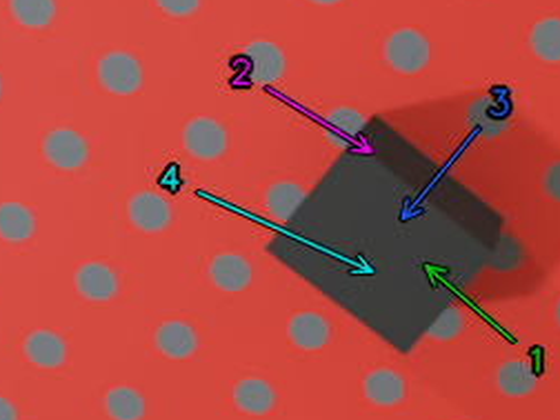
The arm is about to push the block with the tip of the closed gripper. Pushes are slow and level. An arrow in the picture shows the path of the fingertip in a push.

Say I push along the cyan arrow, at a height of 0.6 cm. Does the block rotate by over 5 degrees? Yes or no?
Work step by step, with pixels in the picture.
The push goes from (197, 192) to (371, 271).
In the picture, it goes mostly right.
The center of mass is at (389, 232). Projected to the push's height, it's at (395, 221).
The push's line passes below the center of mass.
Pushing right, below the center of mass, turns it counterclockwise.
Answer: Yes
